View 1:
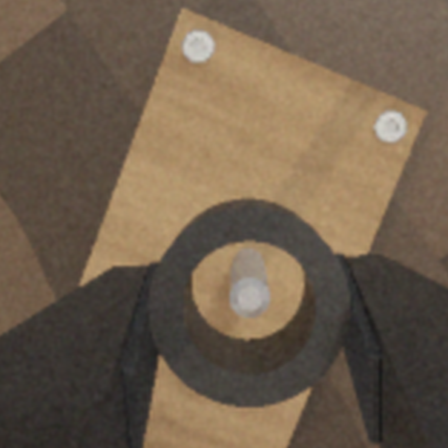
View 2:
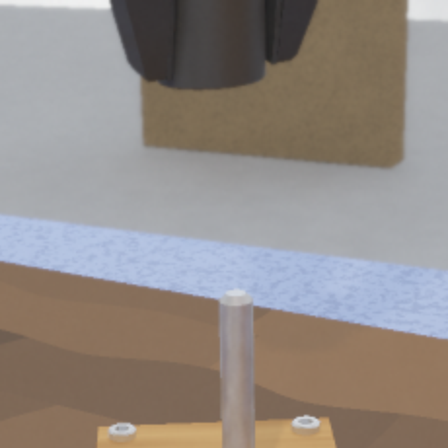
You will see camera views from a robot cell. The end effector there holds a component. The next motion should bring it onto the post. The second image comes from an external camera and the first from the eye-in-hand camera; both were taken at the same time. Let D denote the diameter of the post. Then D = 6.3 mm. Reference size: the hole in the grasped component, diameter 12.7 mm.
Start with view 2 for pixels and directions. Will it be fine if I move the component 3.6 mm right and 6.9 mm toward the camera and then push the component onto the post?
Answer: Yes. It's already straight, so go ahead.

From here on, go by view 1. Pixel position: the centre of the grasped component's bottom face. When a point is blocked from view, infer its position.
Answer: (248, 283)

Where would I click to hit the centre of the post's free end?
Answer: (249, 299)

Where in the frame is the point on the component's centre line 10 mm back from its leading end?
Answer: (248, 296)

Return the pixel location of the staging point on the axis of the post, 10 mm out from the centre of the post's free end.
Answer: (250, 310)

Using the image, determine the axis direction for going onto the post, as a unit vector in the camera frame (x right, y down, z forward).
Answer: [-0.03, -0.18, 0.98]

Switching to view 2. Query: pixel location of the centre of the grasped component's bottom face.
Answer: (211, 78)

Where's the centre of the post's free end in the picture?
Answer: (235, 292)

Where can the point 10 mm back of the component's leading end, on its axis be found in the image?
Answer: (209, 20)

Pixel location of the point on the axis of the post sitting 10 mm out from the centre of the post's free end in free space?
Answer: (234, 240)

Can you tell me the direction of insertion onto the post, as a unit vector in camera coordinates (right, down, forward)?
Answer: [0.07, 0.89, 0.45]

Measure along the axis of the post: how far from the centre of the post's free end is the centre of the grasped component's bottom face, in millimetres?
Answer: 37.3 mm

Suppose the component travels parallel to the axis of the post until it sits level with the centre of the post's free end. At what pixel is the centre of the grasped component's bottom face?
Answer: (216, 281)

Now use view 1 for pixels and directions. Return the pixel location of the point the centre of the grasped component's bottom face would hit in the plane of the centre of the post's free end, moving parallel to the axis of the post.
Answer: (246, 248)

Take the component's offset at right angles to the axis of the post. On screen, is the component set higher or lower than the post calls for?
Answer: higher
